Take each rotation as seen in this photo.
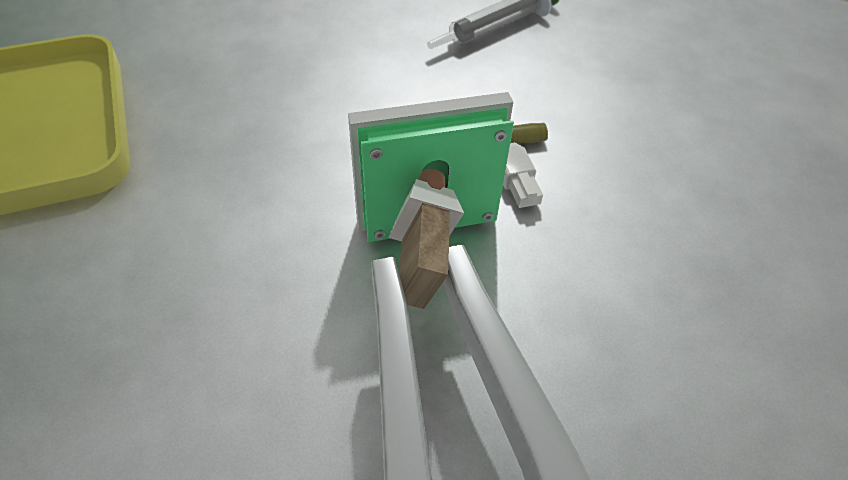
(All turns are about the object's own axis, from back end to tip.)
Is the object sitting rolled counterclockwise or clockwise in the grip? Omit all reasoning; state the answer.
Clockwise
